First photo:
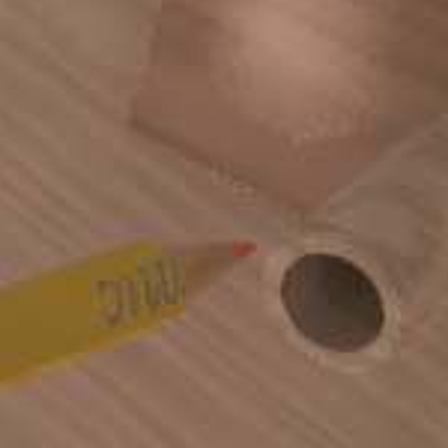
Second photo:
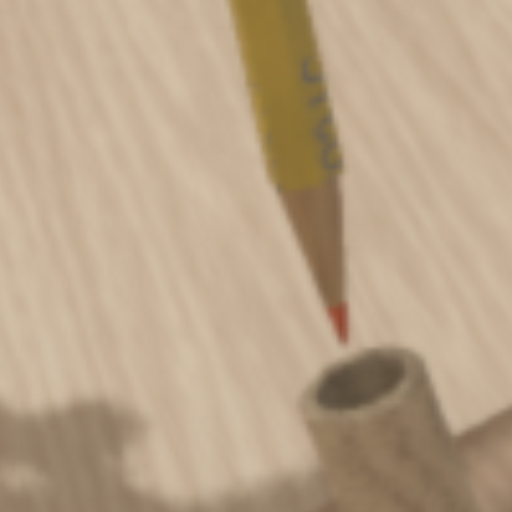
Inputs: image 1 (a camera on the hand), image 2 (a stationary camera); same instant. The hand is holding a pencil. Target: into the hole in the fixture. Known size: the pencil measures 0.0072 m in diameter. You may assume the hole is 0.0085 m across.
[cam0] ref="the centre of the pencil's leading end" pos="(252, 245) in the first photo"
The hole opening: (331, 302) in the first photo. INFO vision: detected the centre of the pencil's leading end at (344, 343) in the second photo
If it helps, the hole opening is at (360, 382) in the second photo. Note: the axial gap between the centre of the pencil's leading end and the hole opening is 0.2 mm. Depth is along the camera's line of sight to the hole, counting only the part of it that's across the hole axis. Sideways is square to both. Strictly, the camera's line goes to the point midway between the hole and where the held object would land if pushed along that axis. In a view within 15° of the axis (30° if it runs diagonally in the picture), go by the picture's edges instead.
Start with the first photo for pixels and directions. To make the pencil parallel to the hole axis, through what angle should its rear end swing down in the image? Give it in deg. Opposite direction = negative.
10

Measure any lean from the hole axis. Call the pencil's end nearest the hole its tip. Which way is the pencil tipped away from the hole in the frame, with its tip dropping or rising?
dropping

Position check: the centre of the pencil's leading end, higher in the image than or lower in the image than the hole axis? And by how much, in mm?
7.2 mm higher

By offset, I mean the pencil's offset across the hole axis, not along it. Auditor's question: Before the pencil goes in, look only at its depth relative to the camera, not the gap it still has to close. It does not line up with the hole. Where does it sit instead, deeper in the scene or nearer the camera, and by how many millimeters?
Deeper in the scene, 1.5 mm

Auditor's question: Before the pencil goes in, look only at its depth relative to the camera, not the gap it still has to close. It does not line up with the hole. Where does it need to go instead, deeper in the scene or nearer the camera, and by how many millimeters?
Nearer the camera, 1.5 mm
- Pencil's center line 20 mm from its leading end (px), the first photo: (122, 293)
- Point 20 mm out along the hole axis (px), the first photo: (218, 407)
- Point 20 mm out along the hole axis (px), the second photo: (288, 194)
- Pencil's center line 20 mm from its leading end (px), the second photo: (298, 138)
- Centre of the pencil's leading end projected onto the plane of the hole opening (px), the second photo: (345, 345)
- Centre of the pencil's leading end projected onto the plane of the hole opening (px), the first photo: (253, 244)

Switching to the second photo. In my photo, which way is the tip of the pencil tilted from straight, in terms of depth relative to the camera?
Toward the camera

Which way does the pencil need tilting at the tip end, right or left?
Right

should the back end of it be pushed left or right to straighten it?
left
